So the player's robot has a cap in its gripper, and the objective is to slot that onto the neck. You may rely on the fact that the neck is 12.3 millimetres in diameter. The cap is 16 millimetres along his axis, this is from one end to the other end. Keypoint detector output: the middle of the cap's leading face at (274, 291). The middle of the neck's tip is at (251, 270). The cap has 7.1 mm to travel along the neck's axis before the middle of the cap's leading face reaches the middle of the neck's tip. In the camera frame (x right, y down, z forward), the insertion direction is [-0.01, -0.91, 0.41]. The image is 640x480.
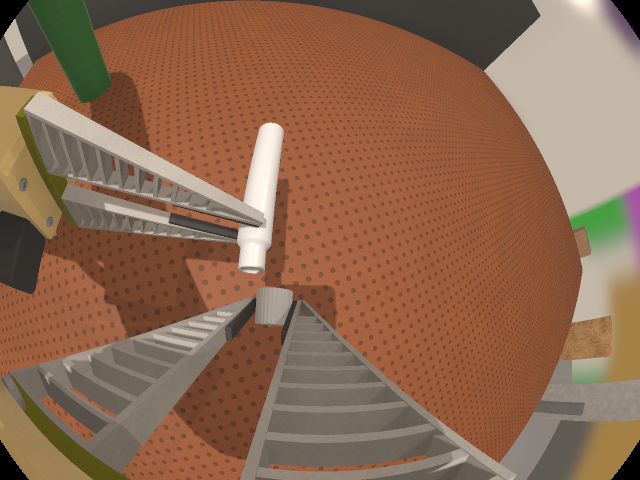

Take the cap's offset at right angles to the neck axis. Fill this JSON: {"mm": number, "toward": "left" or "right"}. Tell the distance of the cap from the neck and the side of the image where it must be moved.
{"mm": 12, "toward": "left"}
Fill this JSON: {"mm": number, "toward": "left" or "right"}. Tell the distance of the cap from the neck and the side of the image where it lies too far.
{"mm": 12, "toward": "right"}
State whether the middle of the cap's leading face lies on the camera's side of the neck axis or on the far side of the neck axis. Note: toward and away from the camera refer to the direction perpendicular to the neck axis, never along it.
far side
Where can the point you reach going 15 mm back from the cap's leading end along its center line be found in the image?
(273, 321)
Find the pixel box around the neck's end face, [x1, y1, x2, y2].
[238, 266, 264, 273]
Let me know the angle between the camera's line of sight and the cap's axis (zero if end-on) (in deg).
79.1 degrees
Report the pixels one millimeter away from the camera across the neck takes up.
0.6
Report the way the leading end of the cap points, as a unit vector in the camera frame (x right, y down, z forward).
[0.01, -0.91, 0.41]
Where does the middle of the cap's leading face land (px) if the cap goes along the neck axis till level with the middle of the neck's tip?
(275, 277)
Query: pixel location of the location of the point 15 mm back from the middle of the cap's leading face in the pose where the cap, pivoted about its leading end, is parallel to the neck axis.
(273, 321)
